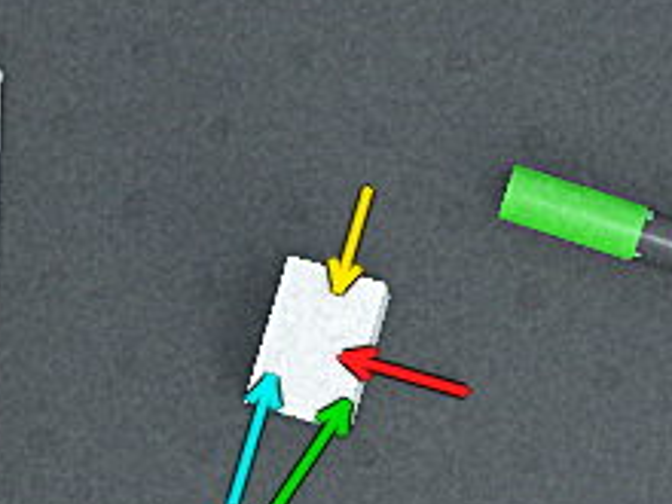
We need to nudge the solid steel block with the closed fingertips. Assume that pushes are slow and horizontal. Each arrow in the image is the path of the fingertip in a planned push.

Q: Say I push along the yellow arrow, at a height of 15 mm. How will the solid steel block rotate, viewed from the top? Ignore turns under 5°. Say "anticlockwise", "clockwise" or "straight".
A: straight
